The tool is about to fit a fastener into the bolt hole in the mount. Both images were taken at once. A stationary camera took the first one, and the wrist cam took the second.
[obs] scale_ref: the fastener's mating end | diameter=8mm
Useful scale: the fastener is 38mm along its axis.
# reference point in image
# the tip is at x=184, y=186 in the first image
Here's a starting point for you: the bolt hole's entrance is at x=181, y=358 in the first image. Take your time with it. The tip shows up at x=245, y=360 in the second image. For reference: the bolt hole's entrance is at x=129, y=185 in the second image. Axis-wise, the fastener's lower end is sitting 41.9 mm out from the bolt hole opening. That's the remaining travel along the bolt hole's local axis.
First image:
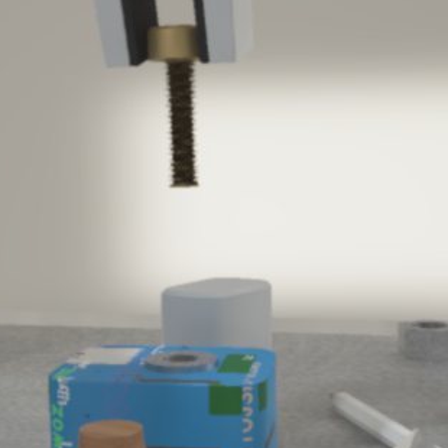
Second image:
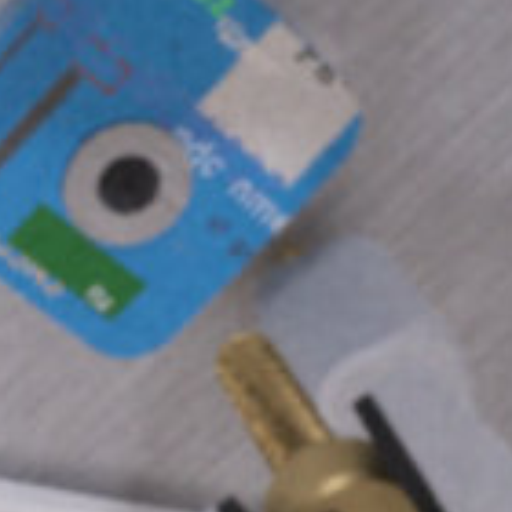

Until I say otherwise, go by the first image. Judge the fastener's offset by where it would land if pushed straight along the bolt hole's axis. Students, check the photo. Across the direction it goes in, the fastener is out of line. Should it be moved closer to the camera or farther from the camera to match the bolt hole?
Closer
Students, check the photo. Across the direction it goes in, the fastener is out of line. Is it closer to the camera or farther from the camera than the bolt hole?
Farther
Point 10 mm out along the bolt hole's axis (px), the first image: x=180, y=318
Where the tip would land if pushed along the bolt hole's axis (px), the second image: x=151, y=208
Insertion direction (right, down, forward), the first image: [0.01, 0.99, 0.14]
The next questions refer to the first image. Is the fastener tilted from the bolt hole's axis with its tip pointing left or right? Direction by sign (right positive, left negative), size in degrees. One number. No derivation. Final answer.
1
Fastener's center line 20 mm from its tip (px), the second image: x=299, y=447
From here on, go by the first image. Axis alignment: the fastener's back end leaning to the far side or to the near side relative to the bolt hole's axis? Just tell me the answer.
Near side
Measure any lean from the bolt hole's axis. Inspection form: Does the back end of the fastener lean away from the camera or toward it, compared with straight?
The back end leans 2° toward the camera.
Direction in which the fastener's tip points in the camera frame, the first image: [0.03, 0.99, 0.17]
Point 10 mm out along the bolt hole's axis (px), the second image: x=148, y=216
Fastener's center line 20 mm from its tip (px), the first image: x=181, y=104
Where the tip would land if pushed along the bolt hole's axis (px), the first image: x=187, y=354
